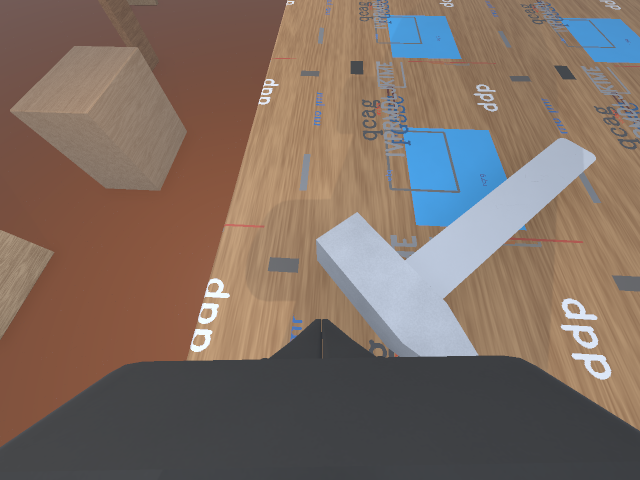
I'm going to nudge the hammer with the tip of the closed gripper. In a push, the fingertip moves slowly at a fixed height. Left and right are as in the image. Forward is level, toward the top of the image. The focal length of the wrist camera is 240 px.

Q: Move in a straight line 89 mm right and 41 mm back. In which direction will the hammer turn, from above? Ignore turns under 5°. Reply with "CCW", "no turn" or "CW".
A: CCW

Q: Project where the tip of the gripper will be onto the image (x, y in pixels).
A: [499, 405]

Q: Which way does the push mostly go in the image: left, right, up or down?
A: right
